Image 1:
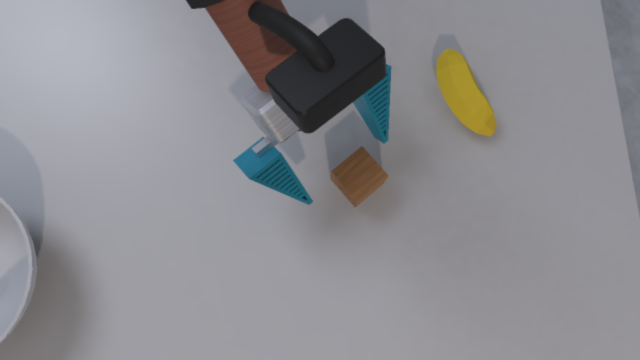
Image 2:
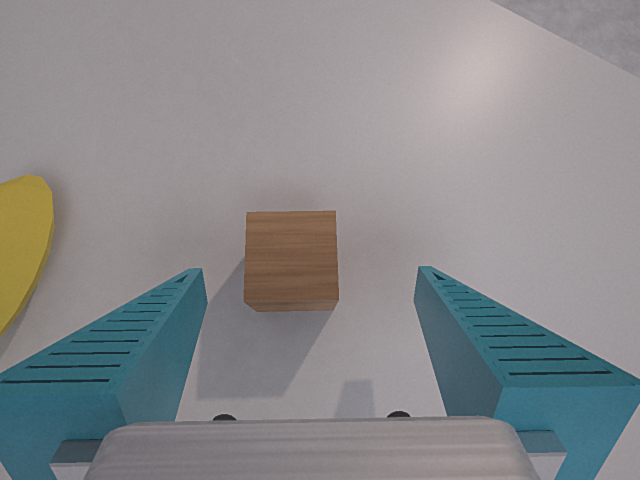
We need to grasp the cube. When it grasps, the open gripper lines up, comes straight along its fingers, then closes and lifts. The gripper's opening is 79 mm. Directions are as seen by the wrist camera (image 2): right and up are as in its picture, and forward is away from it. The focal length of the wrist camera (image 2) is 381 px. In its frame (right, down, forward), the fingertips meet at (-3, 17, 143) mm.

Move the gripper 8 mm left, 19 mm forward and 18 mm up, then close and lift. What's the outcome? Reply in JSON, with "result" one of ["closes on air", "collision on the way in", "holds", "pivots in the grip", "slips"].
{"result": "holds"}

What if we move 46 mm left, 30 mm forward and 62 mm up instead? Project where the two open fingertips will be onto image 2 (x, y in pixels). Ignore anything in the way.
(122, 141) and (297, 141)

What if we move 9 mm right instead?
(229, 285) and (439, 283)

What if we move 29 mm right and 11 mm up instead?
(284, 257) and (493, 255)

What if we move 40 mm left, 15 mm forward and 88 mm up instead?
(117, 68) and (310, 69)

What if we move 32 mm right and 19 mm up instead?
(290, 235) and (499, 234)
